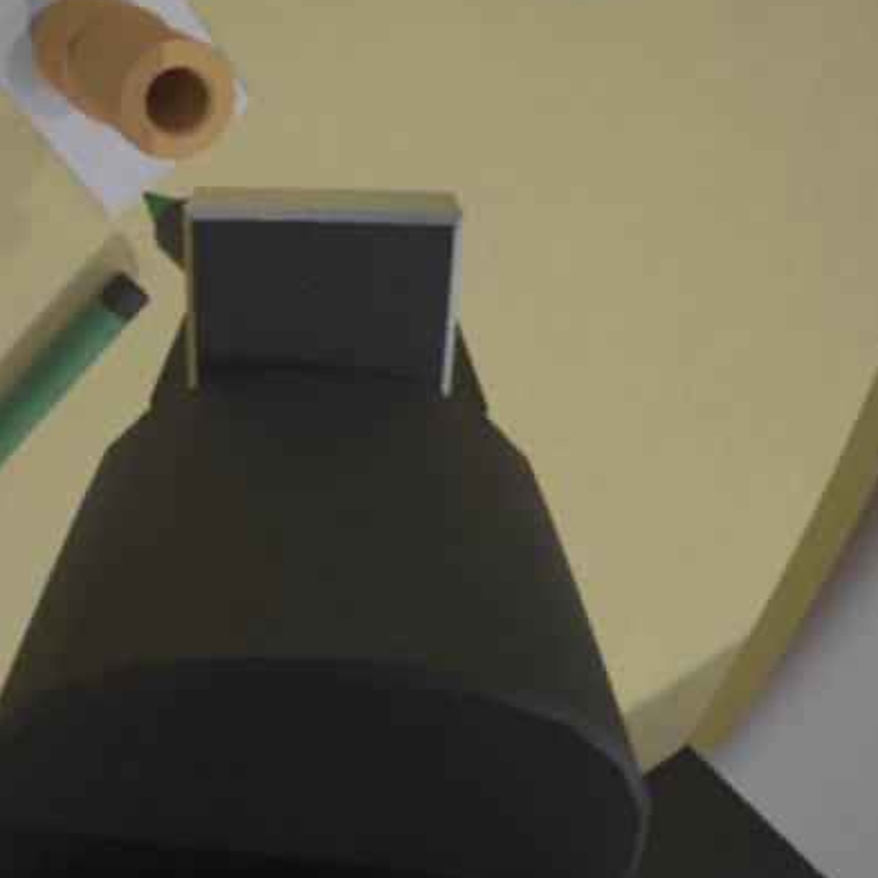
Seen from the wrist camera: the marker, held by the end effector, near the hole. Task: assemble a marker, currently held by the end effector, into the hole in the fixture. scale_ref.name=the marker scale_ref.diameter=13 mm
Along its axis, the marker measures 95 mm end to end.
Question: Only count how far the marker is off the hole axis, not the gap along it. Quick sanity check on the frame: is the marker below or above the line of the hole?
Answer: Below
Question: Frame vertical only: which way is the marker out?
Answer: Toward the bottom
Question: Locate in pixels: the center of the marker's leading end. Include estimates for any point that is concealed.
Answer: [145, 194]
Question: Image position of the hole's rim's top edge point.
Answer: [177, 67]
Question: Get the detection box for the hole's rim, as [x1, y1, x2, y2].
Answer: [146, 66, 211, 133]
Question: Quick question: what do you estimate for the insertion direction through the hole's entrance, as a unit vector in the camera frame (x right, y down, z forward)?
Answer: [-0.48, -0.46, 0.74]
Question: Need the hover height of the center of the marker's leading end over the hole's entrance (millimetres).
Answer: 0 mm
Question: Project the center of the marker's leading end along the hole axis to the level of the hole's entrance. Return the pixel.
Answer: [145, 194]
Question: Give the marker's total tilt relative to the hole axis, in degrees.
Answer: 1°
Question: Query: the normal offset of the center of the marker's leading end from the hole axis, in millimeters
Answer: 22 mm
